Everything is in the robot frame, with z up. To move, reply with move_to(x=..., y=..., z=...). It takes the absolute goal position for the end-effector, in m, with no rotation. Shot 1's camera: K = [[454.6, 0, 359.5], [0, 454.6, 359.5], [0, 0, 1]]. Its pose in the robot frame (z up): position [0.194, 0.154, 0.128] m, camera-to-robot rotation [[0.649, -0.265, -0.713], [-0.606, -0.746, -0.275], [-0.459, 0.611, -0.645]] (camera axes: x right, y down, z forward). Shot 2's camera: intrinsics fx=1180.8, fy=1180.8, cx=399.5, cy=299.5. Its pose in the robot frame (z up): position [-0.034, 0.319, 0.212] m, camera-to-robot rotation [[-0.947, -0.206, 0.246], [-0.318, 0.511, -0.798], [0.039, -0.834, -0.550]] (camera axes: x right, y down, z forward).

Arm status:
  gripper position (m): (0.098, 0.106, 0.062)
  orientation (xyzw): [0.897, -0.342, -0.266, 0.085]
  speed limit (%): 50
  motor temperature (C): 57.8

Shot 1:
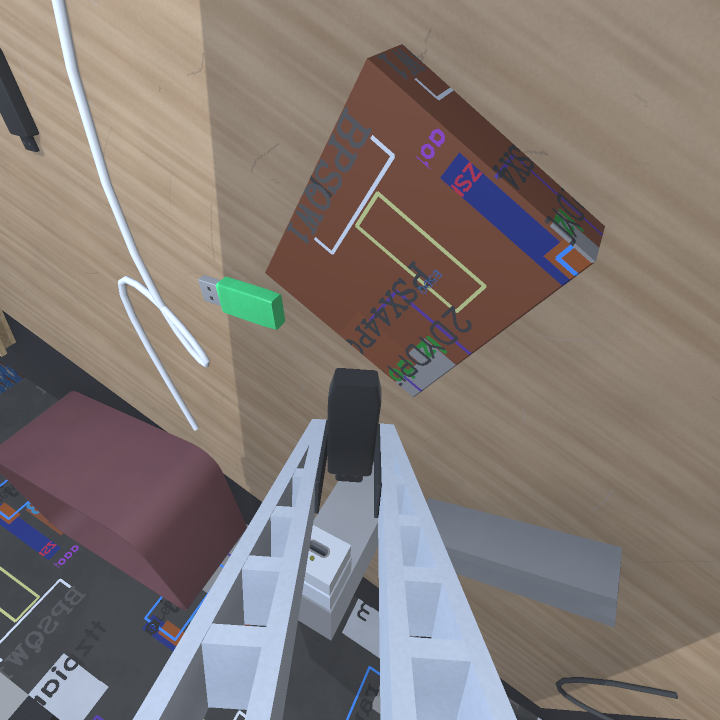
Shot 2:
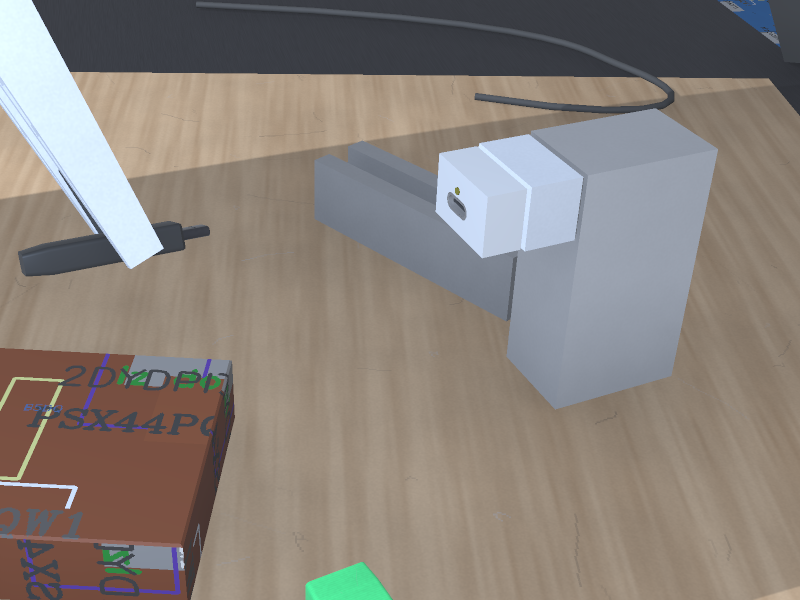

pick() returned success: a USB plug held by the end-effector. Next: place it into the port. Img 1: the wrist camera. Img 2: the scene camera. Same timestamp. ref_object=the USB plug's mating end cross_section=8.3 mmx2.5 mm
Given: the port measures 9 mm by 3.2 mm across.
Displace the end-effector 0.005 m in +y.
move_to(x=0.098, y=0.111, z=0.062)

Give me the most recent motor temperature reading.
57.8 C
